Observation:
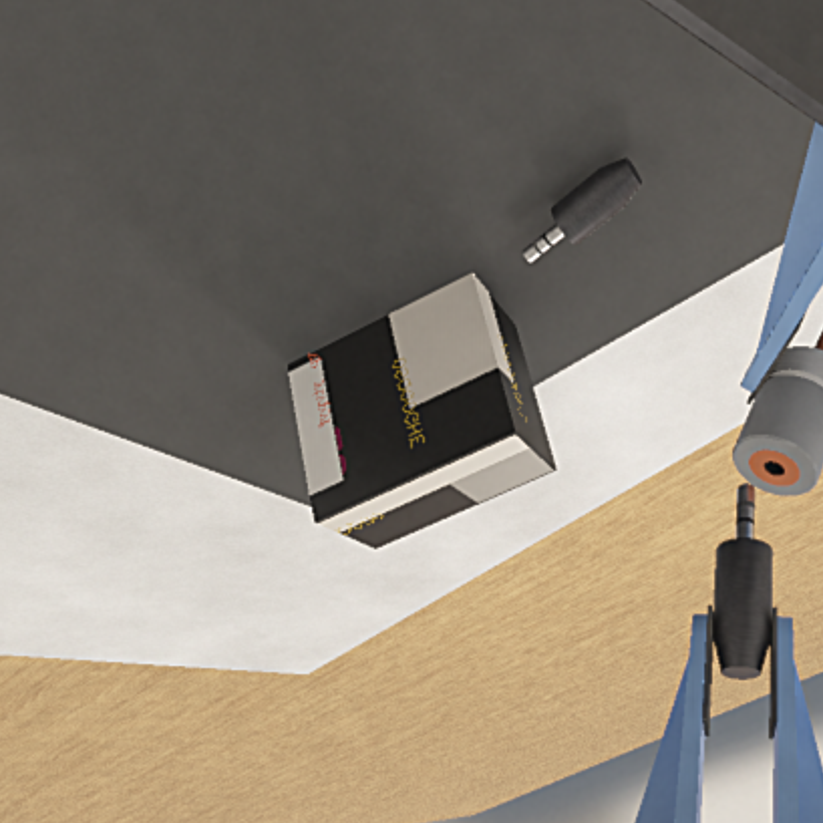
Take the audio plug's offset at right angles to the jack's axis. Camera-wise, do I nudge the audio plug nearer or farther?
nearer

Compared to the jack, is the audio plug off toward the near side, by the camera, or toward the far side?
Toward the far side, 4 mm.

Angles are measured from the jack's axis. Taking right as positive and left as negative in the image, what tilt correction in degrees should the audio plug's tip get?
17°

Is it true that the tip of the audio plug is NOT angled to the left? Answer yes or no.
no

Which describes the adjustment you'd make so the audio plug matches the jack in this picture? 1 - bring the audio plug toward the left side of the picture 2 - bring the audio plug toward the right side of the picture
2
